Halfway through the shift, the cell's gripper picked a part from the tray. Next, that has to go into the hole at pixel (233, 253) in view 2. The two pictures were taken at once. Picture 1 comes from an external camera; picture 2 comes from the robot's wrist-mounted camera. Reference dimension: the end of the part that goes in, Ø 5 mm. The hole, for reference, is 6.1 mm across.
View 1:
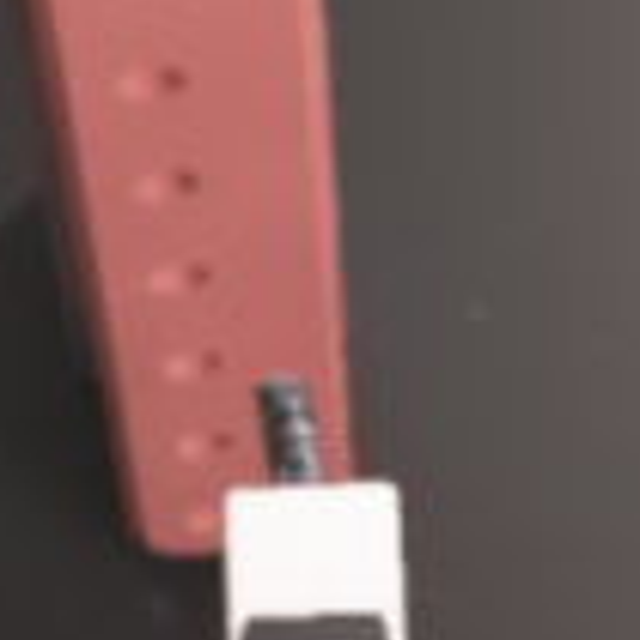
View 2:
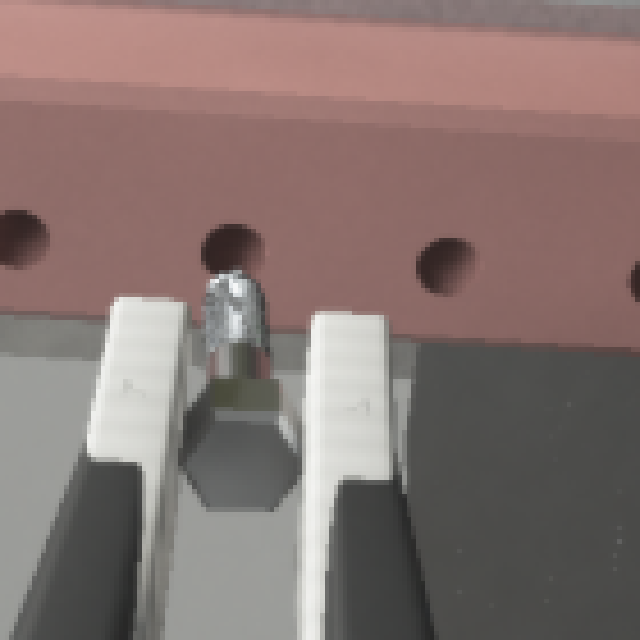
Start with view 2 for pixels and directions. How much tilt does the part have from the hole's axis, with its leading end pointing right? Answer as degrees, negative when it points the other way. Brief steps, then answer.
Leading end at (234, 299)
20 mm back along its center line: (242, 441)
If it were straight, that would be at (228, 441)
The difference has a component of 13.8 px right
At about 14.83 px/mm, that's 13.8 / 14.83 = 0.9 mm
Its rear end leans asin(0.9 / 20) = 3° that way, so its leading end points left
Answer: -3
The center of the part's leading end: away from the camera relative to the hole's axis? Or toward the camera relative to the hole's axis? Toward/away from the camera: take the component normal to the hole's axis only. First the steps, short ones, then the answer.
View 2: leading end at (234, 299), hole at (233, 253)
View 1: leading end at (279, 386), hole at (165, 185)
Let g be the gap along the axis, d the offset away from view 2's camera, and s the offset to the right in view 2
s ≈ 0.3 mm
In view 2 it looks 3.6 mm out along the axis: 0.45 g + 0.89 d = 3.6
In view 1 it looks 19.5 mm out along the axis: 0.89 g + 0.46 s = 19.5
Solving: g = 21.8 mm, d = -7.0 mm
Answer: toward
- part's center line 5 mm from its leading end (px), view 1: (288, 436)
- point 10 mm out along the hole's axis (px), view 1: (181, 282)
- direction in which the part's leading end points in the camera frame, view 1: [-0.17, -0.93, 0.34]
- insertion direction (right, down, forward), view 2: [0.00, -0.34, 0.94]
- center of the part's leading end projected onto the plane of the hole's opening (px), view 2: (239, 183)
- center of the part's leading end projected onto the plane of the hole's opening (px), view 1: (241, 174)
